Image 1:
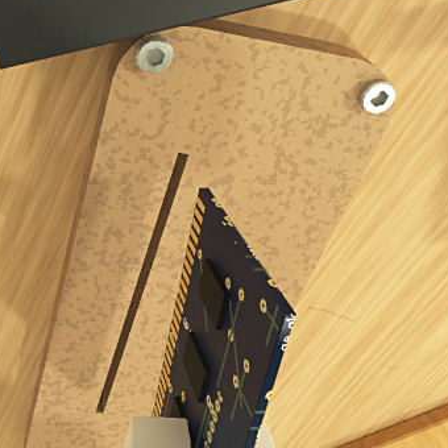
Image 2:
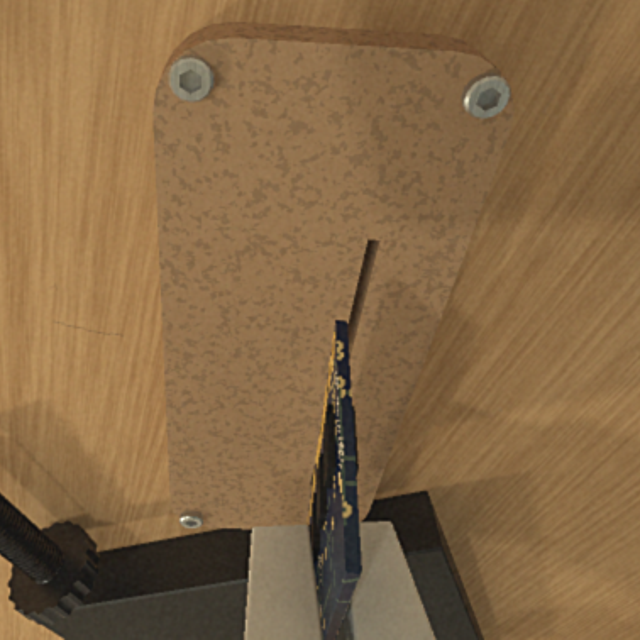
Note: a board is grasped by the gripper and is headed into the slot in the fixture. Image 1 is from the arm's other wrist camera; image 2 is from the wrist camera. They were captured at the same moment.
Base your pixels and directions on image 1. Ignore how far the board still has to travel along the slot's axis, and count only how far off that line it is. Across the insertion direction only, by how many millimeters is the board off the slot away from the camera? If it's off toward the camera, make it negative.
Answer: +2 mm

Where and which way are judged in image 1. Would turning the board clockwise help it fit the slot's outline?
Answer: Yes.

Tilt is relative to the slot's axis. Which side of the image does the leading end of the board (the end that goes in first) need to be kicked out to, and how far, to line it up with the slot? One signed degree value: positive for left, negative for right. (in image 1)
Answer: -7°

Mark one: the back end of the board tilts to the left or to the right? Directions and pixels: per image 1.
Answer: right

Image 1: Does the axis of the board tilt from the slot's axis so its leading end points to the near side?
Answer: No

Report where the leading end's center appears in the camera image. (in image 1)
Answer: [167, 360]

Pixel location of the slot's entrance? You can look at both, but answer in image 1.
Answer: [135, 302]

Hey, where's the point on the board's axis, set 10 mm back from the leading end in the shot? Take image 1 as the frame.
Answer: [182, 404]

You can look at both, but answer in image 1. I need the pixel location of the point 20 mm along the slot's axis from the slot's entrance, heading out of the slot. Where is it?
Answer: [147, 388]

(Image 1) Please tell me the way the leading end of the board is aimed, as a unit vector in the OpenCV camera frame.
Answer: [-0.18, -0.38, 0.91]

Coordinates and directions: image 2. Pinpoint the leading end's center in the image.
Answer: [321, 446]

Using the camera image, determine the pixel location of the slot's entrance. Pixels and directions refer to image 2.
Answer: [338, 386]

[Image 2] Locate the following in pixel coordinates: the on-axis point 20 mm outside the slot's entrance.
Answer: [352, 480]

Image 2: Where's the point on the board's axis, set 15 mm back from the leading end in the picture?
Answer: [323, 535]

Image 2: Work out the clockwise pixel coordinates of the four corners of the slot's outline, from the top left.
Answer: [366, 245], [378, 245], [318, 482], [310, 482]

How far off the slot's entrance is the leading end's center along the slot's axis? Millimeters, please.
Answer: 14 mm

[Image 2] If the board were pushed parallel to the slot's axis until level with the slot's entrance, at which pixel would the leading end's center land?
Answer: [314, 385]

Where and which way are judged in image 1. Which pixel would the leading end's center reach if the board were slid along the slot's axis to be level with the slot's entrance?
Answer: [156, 305]
